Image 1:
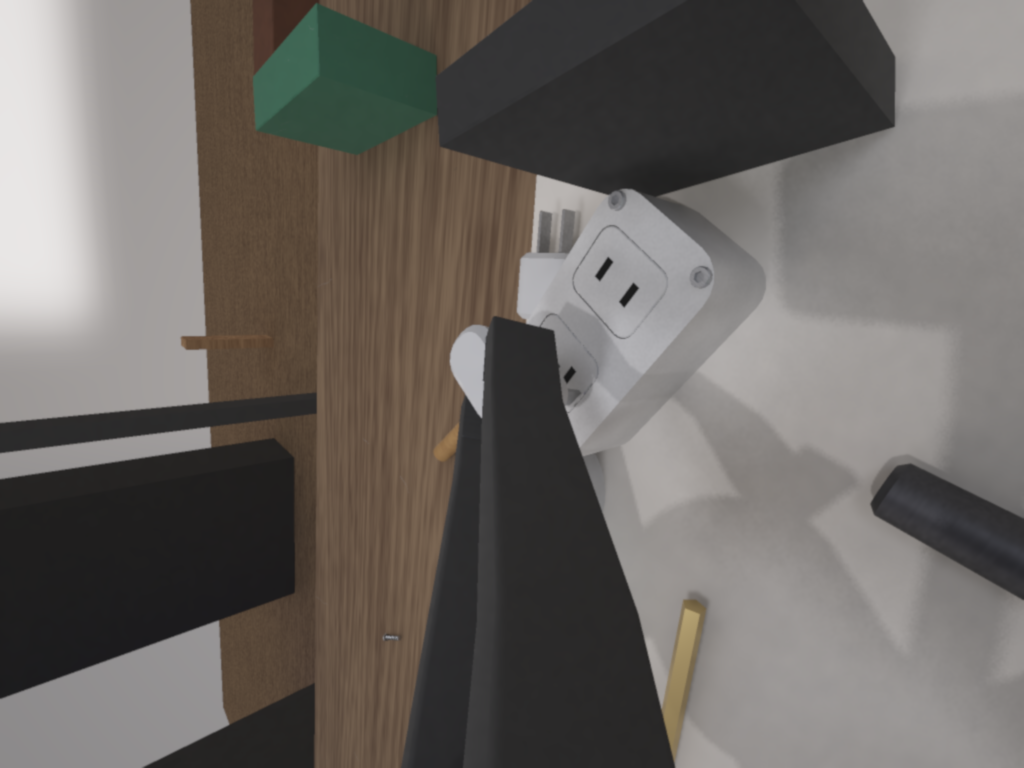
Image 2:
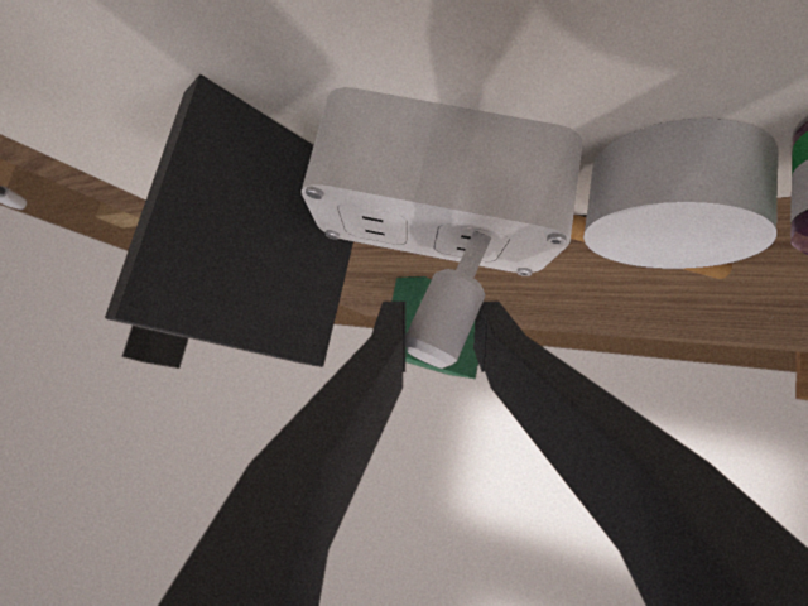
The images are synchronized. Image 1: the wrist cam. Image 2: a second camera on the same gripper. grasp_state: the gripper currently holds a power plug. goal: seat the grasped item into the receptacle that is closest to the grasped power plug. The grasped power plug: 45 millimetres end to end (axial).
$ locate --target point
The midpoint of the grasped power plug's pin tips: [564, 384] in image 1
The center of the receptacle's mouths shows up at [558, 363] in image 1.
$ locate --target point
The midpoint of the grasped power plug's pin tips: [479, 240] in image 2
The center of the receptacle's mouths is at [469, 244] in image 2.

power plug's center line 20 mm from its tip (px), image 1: [531, 379]
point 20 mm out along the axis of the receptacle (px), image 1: [516, 366]
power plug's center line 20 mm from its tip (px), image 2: [456, 291]
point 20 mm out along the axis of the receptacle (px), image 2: [459, 296]
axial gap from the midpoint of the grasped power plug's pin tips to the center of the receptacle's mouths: 0.8 mm
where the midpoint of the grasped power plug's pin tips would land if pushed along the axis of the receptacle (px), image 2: [480, 238]
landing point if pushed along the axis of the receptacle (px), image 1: [565, 384]

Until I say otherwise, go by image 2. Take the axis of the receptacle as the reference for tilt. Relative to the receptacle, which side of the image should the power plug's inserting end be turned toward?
Left

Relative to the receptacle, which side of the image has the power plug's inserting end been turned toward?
Right

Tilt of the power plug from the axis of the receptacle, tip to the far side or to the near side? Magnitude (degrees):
2 degrees to the far side

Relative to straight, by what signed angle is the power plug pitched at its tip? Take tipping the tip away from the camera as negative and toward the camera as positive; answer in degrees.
-2°

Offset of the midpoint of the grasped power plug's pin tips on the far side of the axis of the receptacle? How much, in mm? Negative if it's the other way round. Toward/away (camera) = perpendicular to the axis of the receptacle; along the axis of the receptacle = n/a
-7.2

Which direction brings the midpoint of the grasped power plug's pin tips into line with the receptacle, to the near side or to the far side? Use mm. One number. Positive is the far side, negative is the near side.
7.2

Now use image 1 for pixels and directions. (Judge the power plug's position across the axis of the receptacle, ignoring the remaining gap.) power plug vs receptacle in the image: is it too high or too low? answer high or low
low

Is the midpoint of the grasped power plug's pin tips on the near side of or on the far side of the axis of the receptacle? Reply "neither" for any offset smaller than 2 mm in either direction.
near side

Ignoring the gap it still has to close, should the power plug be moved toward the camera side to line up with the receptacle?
No
